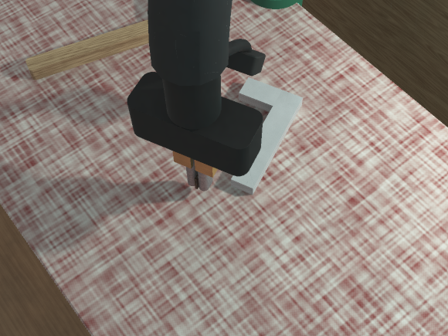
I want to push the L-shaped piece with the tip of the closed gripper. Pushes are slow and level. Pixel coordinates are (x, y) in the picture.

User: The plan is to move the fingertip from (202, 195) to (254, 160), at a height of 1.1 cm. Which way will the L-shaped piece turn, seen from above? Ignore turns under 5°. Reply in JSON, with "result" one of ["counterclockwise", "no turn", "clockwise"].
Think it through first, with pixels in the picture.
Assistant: In the picture, it goes mostly right.
The center of mass is at (266, 128).
The push's line passes below the center of mass.
Pushing right, below the center of mass, turns it counterclockwise.
Answer: {"result": "counterclockwise"}
